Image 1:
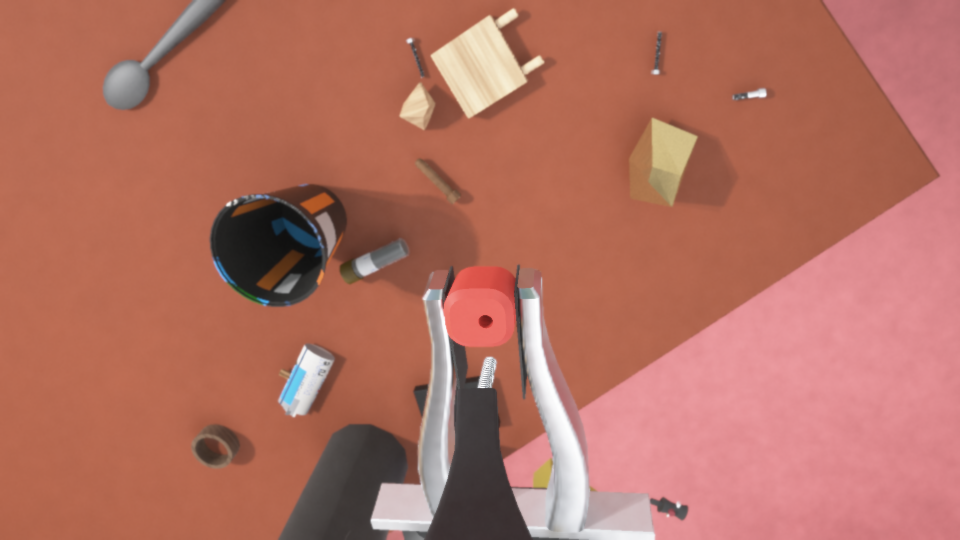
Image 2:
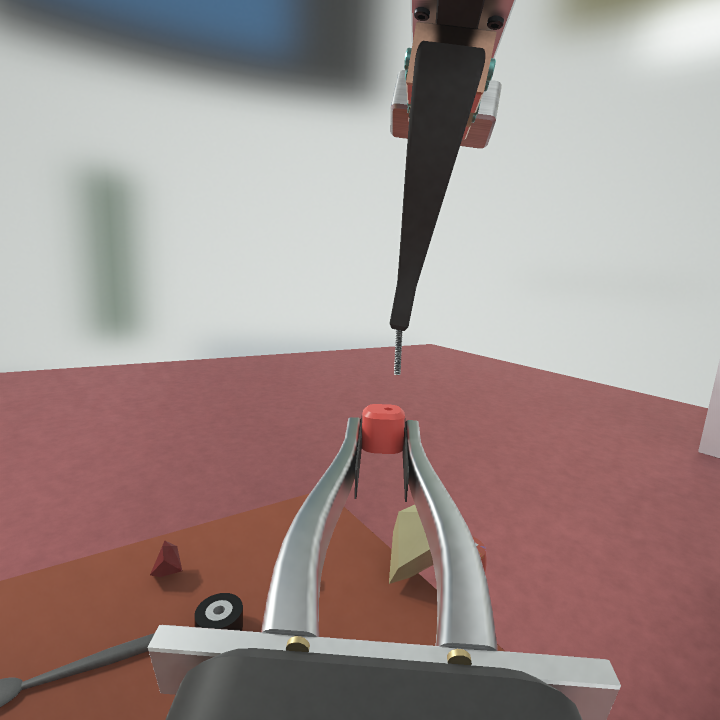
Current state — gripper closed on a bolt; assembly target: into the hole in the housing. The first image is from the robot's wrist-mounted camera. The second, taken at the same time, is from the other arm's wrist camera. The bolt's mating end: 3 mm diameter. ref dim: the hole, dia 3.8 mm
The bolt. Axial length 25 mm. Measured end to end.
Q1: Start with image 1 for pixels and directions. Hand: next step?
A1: Swing the bolt's rear end 2° toward the viewer, pivoting on its tip. Shift the bolt 3 mm to the left and 1 mm toward the viewer. Then push it straight in.
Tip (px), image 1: [490, 361]
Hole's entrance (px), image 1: [485, 321]
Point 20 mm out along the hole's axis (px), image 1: [474, 362]
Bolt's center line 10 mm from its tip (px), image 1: [484, 387]
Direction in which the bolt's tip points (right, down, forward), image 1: [0.14, -0.41, 0.90]
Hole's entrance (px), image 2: [388, 409]
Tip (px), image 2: [397, 374]
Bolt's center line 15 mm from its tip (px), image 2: [398, 339]
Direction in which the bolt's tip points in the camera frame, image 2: [-0.02, 0.97, 0.23]
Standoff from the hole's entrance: 16 mm
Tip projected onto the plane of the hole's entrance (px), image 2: [395, 410]
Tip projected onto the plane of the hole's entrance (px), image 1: [497, 329]

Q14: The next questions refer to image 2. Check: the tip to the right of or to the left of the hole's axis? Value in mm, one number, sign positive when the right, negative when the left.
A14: 3

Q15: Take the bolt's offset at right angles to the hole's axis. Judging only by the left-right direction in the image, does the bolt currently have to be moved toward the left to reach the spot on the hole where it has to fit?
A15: Yes
